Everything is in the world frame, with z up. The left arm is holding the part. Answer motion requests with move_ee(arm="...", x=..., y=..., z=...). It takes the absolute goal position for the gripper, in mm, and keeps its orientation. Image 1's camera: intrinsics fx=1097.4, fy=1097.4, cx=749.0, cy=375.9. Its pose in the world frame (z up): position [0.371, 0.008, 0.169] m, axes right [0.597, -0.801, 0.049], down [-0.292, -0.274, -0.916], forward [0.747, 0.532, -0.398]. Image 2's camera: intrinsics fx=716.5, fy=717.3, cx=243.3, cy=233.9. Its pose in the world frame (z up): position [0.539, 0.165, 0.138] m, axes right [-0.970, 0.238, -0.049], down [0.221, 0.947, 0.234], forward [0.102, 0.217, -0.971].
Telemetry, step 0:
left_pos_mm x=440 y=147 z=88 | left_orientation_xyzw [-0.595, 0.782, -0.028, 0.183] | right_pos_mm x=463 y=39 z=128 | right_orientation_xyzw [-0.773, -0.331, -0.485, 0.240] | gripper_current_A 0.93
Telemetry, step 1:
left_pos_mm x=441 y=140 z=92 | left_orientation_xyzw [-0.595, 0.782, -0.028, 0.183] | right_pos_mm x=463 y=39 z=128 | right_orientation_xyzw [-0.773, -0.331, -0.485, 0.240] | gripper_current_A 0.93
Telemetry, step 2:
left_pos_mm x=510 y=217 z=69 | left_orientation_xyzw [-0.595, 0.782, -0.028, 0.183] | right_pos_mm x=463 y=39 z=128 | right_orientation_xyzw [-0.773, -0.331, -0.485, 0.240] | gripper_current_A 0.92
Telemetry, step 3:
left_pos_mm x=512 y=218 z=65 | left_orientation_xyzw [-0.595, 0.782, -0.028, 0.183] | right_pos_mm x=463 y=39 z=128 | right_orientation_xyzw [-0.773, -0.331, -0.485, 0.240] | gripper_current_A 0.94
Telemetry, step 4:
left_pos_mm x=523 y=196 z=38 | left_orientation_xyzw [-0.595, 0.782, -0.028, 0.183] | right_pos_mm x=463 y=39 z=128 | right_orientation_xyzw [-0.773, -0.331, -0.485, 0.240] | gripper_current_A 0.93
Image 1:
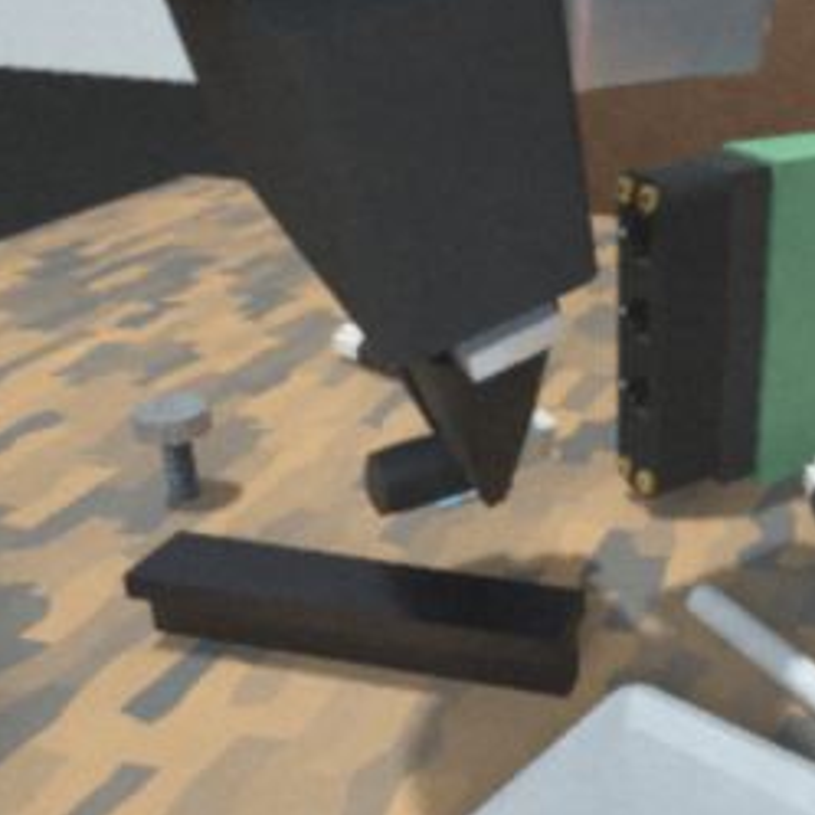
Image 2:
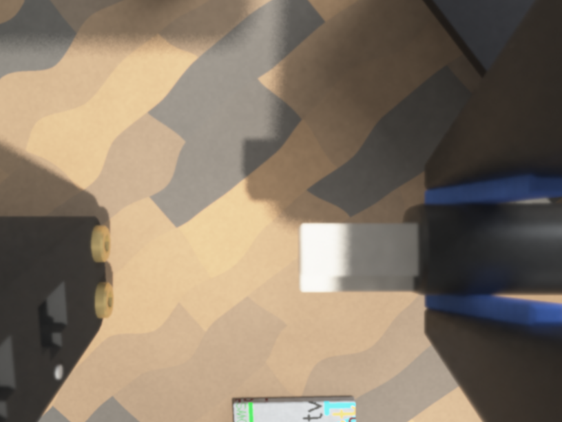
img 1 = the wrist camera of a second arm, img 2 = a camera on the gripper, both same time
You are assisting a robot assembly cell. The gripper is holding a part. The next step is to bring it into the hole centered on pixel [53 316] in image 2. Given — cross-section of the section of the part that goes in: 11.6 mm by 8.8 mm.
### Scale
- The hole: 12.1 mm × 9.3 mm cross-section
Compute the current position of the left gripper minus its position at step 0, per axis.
x=83 y=49 z=-50
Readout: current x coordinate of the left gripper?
523 mm
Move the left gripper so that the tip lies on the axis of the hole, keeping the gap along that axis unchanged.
move_ee(arm="left", x=525, y=206, z=36)
